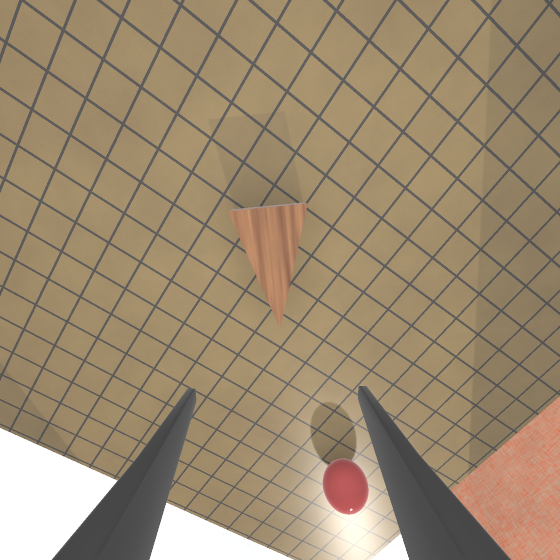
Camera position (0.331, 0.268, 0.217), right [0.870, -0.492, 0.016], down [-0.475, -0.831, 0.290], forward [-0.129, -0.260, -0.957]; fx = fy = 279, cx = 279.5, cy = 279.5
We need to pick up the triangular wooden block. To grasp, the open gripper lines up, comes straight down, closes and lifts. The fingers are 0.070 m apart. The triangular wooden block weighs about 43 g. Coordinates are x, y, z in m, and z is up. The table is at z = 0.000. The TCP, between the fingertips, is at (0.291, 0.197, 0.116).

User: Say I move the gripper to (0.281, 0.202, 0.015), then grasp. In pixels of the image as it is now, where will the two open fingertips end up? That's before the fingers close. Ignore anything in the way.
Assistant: (216, 306) and (306, 305)

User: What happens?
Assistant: It's held firmly, and lifts cleanly.
